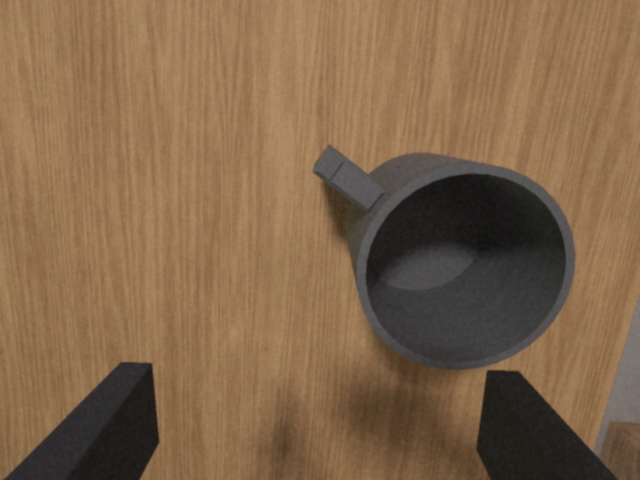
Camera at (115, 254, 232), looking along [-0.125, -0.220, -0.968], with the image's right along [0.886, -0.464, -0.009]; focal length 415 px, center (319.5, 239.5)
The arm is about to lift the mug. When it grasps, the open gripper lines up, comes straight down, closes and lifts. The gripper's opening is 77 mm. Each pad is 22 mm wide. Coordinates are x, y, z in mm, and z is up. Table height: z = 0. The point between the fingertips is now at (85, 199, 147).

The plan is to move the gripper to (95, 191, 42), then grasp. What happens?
It's held firmly, and lifts cleanly.

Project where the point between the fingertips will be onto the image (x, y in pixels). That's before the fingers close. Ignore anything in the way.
(347, 270)

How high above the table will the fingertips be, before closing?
42 mm
